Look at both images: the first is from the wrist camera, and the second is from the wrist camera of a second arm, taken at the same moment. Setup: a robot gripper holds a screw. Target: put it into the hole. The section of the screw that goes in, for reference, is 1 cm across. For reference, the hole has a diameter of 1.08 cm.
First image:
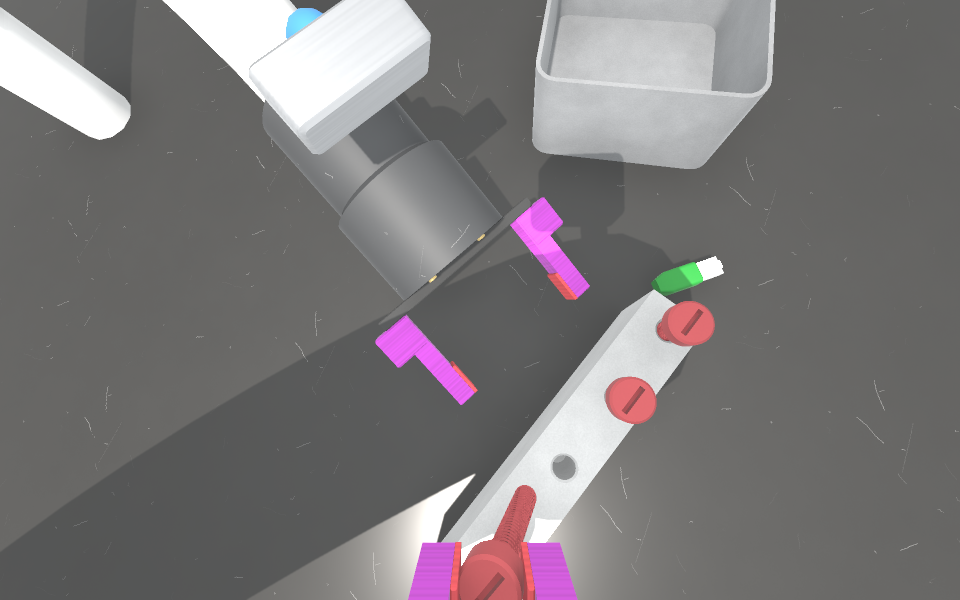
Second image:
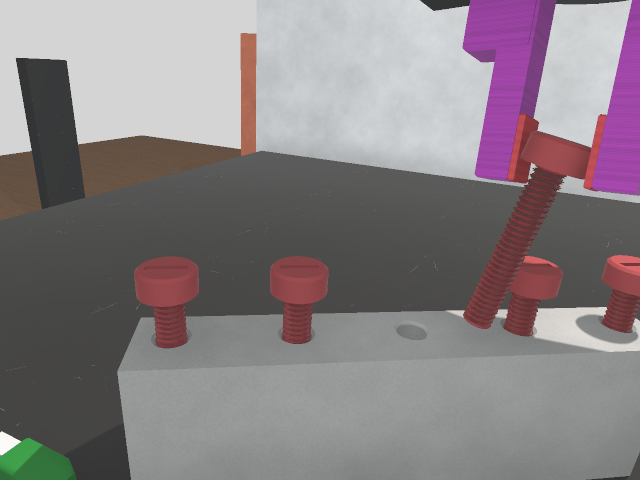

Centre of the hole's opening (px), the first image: (564, 467)
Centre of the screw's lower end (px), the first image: (525, 495)
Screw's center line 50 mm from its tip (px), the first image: (499, 561)
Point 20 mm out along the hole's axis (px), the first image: (569, 479)
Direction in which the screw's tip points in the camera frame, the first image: [0.27, 0.08, 0.96]
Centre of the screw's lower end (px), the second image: (476, 321)
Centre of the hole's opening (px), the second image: (411, 329)
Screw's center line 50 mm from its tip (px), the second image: (542, 185)
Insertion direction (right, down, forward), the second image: [-0.06, 0.93, 0.36]
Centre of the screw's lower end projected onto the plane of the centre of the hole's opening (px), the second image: (472, 339)
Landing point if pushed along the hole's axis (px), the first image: (525, 490)

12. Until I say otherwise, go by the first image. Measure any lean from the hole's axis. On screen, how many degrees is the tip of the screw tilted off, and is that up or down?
7°, up

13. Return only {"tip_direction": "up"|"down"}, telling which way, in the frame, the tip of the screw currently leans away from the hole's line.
{"tip_direction": "up"}

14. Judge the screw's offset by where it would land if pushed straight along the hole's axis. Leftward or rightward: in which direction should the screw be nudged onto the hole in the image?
Rightward

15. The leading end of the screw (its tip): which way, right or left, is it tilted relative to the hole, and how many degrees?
Right, 11°

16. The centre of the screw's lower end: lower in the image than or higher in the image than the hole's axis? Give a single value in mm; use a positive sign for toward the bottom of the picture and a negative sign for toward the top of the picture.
+10.3
